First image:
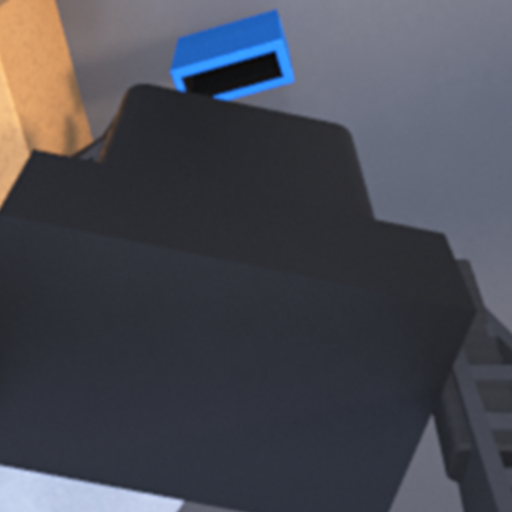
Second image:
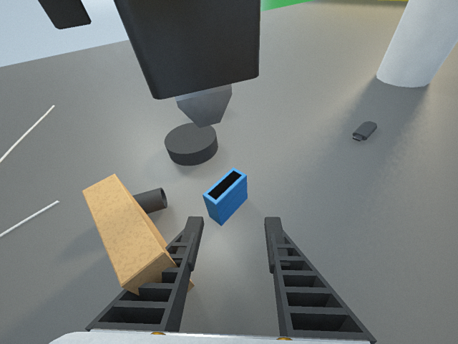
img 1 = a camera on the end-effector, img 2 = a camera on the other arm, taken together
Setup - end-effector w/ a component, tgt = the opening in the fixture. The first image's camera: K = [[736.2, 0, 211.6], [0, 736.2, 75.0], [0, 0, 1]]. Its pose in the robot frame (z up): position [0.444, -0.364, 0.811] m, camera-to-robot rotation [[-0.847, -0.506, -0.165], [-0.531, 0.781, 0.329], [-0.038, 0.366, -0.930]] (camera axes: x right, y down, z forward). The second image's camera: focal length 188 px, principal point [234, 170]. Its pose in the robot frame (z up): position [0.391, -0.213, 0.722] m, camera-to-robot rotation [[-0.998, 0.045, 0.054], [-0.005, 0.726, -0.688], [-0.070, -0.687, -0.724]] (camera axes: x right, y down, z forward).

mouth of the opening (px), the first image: [232, 77]
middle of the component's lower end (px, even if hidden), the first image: [223, 133]
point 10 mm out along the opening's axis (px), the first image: [231, 90]
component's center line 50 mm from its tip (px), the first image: [213, 279]
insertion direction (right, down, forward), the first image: [0.04, -0.37, 0.93]
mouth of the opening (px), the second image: [225, 184]
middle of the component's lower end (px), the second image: [209, 123]
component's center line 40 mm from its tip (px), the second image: [191, 35]
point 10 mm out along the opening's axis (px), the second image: [223, 174]
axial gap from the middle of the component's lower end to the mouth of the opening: 47.4 mm
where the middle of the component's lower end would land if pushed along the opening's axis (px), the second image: [220, 180]
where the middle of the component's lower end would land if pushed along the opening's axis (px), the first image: [227, 59]
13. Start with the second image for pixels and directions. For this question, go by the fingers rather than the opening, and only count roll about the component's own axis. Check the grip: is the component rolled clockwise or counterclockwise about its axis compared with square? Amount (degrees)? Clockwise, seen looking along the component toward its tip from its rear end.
clockwise, 13°
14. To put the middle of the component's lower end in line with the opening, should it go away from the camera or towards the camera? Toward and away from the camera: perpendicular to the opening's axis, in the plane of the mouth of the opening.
towards
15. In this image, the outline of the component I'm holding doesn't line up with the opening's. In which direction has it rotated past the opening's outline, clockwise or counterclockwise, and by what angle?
Clockwise, 30°.
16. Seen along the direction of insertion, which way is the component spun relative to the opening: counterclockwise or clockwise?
It's spun clockwise.
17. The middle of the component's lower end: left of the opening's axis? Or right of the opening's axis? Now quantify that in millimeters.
left, 3.2 mm
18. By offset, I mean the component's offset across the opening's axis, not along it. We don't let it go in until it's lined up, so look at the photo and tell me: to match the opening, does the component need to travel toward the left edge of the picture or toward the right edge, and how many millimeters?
Toward the right edge, 3.2 mm
